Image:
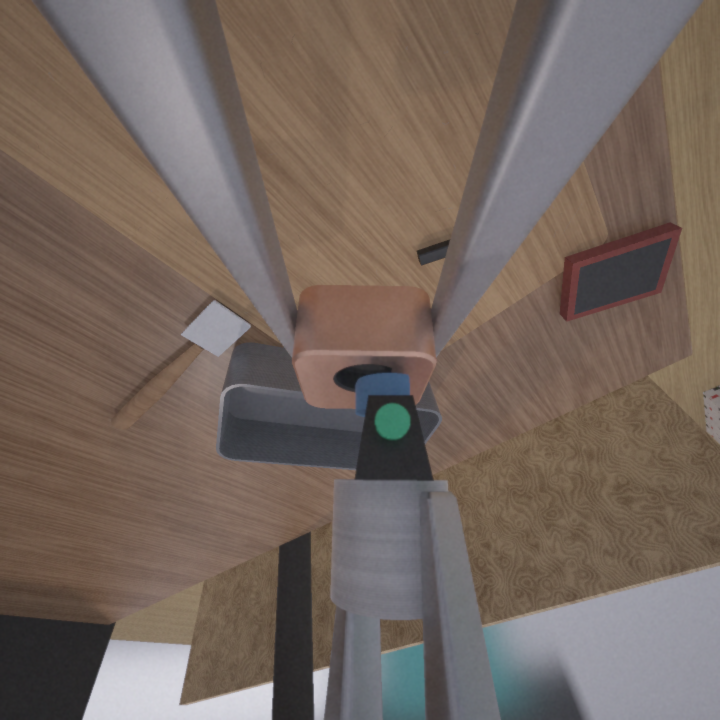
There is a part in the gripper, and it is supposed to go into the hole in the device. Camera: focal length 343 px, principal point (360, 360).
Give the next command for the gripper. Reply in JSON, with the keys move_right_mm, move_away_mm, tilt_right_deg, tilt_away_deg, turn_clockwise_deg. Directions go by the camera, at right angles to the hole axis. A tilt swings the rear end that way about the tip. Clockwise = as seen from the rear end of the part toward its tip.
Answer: {"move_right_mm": -6.9, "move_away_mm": 2.3, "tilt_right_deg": 0, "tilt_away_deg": -9, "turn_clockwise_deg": 3}
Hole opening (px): (368, 380)
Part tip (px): (388, 381)
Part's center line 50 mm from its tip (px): (391, 546)
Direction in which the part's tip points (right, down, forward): [0.01, -0.95, 0.32]
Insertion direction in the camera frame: [0.01, -0.88, 0.47]
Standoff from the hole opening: 1.8 mm
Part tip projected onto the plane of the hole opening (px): (387, 376)
